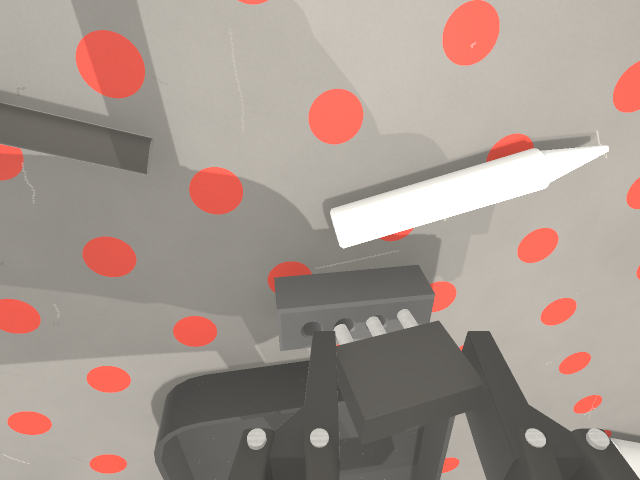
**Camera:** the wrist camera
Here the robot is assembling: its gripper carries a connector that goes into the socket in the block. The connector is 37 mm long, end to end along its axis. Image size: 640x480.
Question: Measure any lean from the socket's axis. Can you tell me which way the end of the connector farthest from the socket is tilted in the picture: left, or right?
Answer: Right
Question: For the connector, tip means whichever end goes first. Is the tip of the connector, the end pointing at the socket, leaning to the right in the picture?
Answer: No
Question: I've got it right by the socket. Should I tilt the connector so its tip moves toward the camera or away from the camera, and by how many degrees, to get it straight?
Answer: Tip away from the camera, 4.8°
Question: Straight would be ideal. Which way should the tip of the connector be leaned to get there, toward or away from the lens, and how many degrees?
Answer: Away from the lens, 4.8°
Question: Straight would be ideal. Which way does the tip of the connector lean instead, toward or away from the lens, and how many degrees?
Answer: Toward the lens, 4.8°
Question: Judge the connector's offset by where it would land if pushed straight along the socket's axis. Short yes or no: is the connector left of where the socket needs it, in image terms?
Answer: No
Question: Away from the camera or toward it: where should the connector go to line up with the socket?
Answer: Away from it
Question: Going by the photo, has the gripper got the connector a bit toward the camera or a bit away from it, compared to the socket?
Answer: A bit toward the camera, 2.7 mm.
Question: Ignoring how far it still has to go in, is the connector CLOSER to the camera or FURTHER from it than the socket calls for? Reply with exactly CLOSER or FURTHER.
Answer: CLOSER
